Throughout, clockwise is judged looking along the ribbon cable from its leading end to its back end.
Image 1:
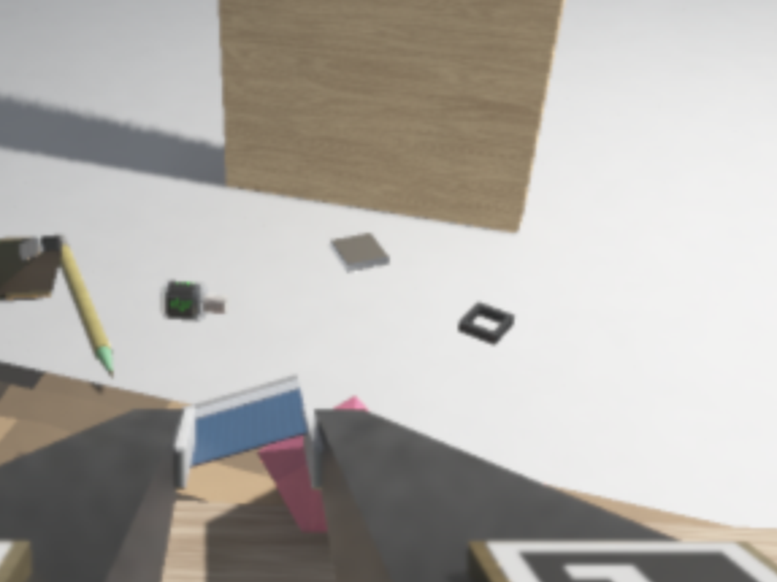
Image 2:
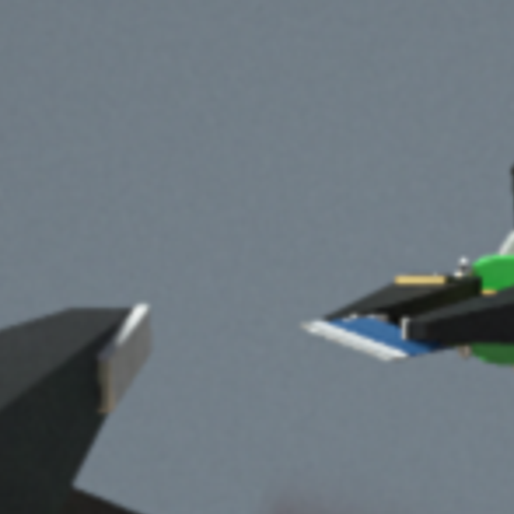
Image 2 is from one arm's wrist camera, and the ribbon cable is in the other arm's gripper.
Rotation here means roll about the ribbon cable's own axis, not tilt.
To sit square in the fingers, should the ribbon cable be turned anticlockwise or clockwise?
anticlockwise
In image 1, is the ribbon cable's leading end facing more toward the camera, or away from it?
away
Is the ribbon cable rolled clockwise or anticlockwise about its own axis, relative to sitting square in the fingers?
clockwise
